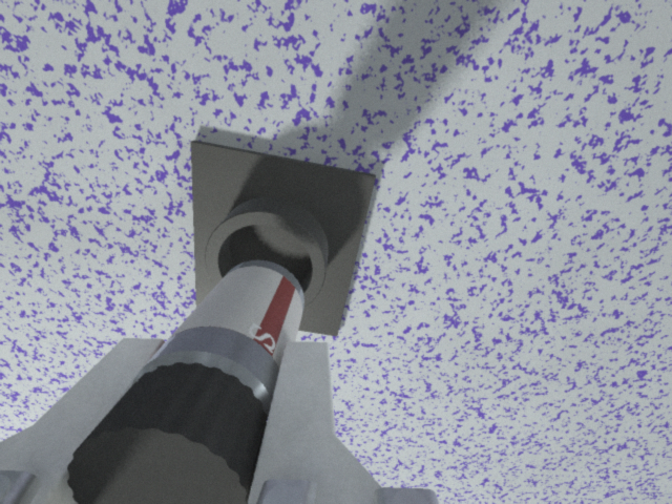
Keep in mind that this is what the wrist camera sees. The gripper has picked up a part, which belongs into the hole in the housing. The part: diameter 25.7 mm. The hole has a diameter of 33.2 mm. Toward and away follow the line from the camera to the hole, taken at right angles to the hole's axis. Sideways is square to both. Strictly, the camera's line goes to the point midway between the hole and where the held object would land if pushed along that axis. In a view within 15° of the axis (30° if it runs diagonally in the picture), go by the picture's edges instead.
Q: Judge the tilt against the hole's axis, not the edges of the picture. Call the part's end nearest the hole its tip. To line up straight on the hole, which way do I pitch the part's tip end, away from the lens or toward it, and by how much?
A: Toward the lens, 7°
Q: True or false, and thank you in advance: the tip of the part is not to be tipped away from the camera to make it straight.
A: True
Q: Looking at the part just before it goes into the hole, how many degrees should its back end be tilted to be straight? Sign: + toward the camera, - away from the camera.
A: -7°
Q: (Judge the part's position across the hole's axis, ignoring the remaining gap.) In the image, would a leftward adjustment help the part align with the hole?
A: Yes
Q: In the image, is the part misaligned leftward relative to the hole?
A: No
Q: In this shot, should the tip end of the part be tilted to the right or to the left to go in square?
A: It should be tilted to the left.
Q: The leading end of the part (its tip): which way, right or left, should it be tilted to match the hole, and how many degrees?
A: Left, 3°
